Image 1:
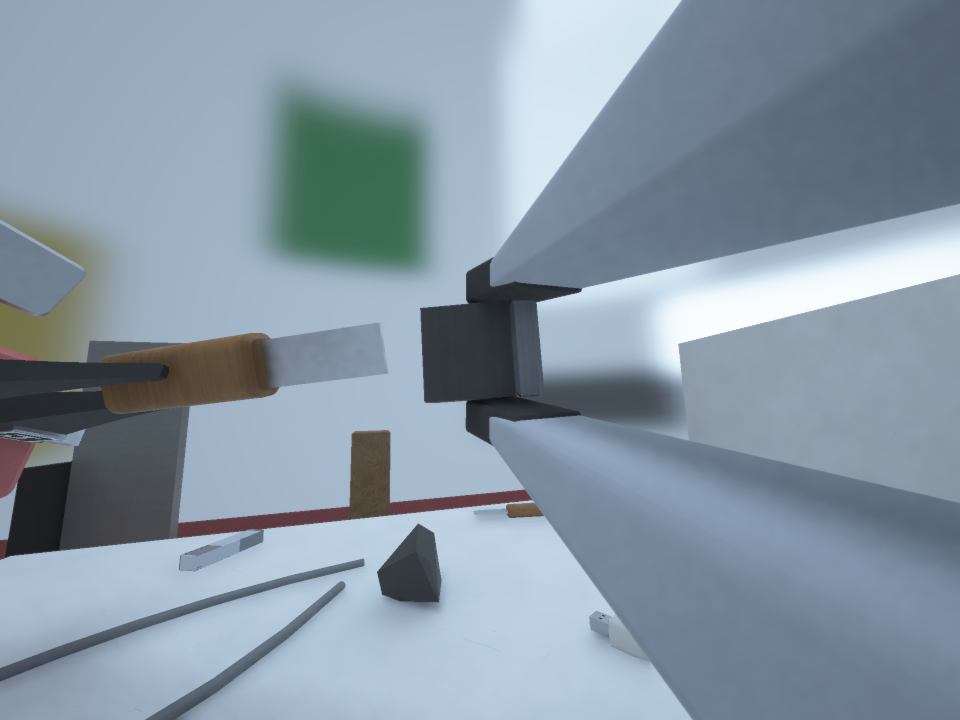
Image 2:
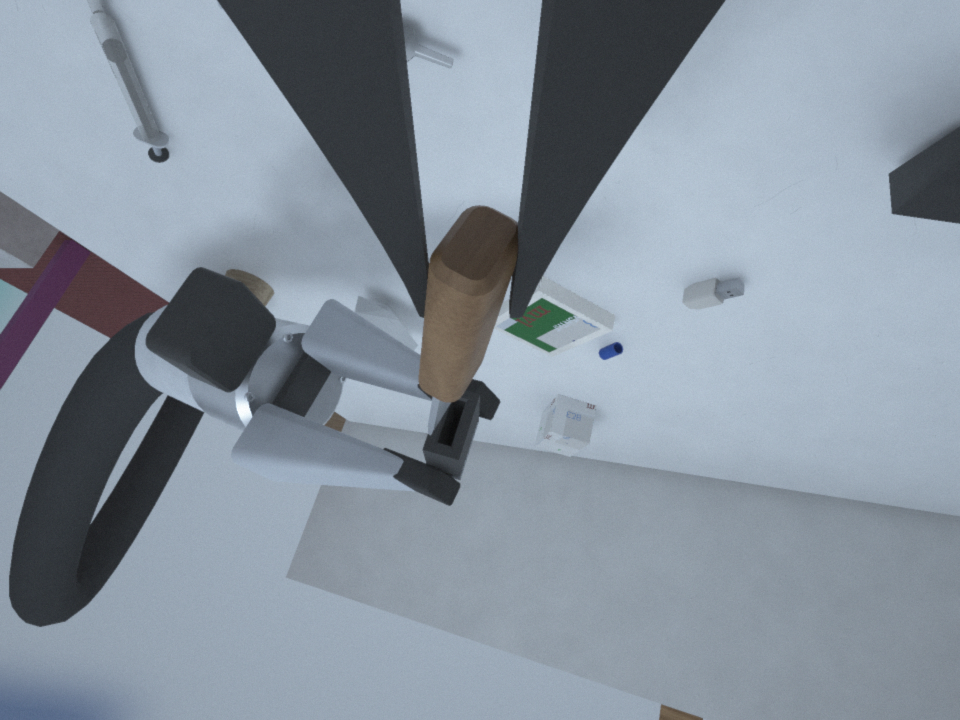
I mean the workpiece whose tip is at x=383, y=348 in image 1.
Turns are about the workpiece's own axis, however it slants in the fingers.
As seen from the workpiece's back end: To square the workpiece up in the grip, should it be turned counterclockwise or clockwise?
counterclockwise
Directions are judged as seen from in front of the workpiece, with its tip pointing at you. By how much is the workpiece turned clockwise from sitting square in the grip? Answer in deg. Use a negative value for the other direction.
-28.8
